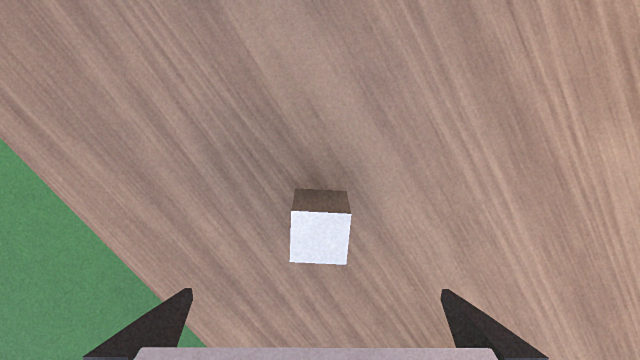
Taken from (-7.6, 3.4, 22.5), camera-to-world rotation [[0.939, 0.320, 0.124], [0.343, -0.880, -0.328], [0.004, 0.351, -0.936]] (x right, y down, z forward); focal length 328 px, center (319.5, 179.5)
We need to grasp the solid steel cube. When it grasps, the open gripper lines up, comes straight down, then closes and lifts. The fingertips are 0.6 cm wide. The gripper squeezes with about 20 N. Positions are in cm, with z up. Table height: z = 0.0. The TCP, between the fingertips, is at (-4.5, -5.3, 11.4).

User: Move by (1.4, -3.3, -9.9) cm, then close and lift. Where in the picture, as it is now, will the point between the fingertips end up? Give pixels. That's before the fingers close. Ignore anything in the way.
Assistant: (320, 241)

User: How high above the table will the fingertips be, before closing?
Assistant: 1.5 cm

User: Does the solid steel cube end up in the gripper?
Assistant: Yes
